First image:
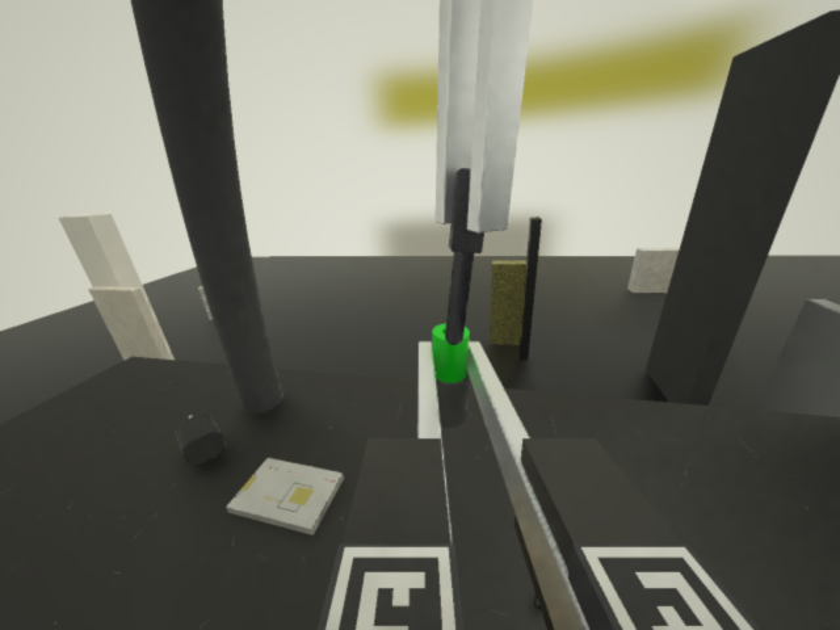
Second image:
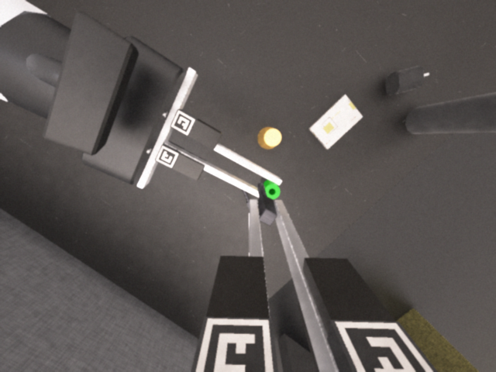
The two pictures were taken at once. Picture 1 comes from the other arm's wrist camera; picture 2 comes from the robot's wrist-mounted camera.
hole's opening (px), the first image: (450, 331)
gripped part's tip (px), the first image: (453, 344)
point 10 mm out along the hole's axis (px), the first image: (451, 311)
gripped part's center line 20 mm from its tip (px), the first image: (458, 296)
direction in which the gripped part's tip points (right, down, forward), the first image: [-0.07, 0.94, 0.33]
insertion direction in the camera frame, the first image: [0.00, 0.91, 0.42]
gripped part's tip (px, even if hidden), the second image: (260, 185)
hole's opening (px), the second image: (272, 191)
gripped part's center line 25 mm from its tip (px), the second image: (262, 195)
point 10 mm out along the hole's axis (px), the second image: (273, 194)
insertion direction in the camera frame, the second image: [0.01, -0.27, 0.96]
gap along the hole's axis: 2 mm
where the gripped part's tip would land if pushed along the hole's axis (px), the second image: (260, 184)
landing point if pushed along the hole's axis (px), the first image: (452, 349)

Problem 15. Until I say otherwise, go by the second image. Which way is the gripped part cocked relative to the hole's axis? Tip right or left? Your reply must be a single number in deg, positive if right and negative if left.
0

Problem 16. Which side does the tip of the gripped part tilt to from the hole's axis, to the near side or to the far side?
near side

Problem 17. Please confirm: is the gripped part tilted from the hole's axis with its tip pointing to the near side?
yes

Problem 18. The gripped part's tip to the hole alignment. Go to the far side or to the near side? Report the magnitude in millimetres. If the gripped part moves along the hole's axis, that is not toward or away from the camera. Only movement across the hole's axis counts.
11 mm to the far side

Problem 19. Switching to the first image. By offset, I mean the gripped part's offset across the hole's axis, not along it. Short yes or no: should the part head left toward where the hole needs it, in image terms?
Yes
